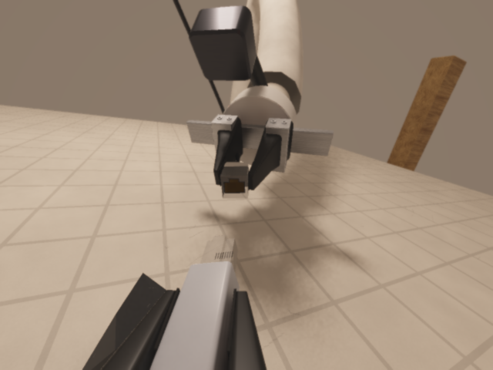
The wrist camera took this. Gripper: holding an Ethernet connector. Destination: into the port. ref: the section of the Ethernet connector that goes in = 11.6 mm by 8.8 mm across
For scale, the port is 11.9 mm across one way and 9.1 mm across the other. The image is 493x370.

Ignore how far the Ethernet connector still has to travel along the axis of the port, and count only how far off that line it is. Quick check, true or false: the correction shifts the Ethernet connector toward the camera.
True
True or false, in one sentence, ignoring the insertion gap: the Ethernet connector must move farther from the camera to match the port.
False, it must not move farther from the camera.
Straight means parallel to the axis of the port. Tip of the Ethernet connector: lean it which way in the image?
Left
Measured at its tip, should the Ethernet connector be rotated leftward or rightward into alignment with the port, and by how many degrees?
Leftward, 2°
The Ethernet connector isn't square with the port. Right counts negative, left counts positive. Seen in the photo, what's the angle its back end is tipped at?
2°
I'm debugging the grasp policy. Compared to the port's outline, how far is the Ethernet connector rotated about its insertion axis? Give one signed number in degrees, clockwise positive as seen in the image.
-9°
